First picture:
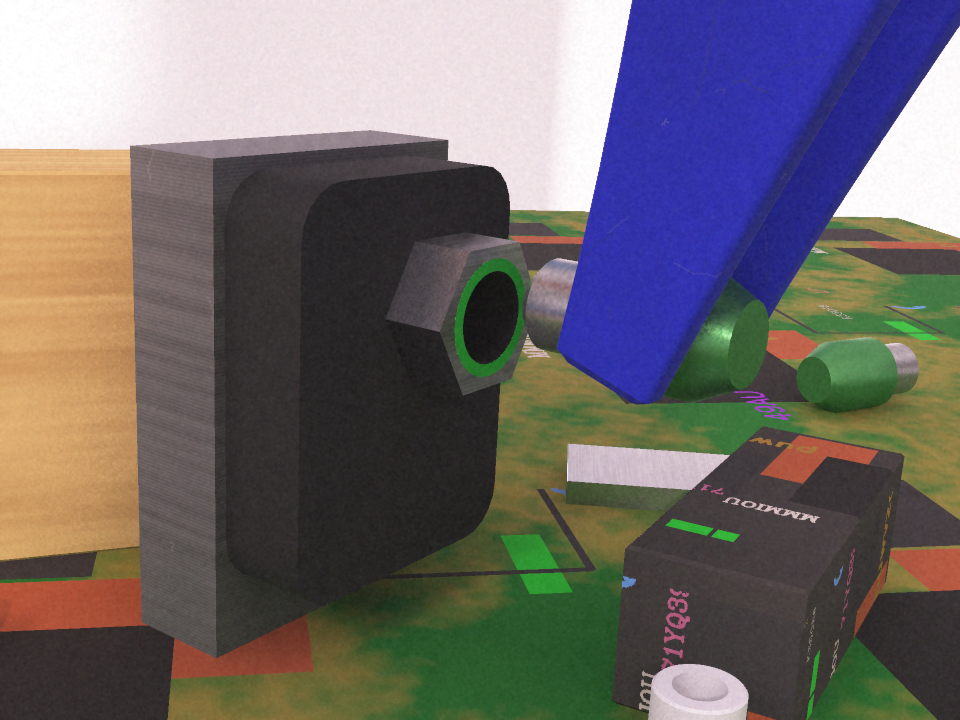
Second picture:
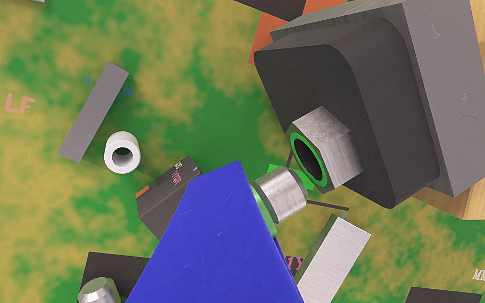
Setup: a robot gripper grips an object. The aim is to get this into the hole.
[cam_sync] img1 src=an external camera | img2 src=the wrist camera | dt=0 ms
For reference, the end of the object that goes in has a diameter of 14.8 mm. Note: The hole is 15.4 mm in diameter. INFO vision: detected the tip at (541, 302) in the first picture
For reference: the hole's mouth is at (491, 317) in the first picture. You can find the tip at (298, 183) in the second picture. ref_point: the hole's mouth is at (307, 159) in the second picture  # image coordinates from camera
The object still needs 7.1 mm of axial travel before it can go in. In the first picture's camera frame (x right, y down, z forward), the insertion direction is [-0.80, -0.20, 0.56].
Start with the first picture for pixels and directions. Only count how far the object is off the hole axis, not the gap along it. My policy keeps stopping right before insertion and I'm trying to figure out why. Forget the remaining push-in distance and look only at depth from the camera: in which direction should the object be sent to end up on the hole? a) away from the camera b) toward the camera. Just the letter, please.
b
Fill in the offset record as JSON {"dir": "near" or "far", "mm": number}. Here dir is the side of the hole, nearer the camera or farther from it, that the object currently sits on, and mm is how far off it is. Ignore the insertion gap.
{"dir": "far", "mm": 2.5}
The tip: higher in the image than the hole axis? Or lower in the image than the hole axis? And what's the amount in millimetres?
higher, 4.1 mm
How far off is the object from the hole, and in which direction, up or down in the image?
4.1 mm up
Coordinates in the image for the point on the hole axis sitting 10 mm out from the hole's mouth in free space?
(542, 329)
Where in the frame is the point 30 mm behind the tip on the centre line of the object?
(709, 336)
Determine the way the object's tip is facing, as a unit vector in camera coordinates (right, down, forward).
[-0.79, -0.20, 0.58]
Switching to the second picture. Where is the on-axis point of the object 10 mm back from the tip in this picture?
(270, 199)
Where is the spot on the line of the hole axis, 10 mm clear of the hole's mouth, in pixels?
(281, 175)
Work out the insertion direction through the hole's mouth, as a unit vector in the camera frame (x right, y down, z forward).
[0.86, -0.49, 0.17]
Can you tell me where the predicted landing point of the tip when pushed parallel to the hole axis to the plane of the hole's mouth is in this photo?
(316, 171)
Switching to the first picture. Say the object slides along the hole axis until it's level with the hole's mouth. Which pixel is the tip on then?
(505, 294)
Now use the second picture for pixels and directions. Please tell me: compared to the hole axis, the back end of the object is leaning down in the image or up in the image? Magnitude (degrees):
up, 1°
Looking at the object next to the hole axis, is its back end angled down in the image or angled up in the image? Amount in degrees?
up, 1°
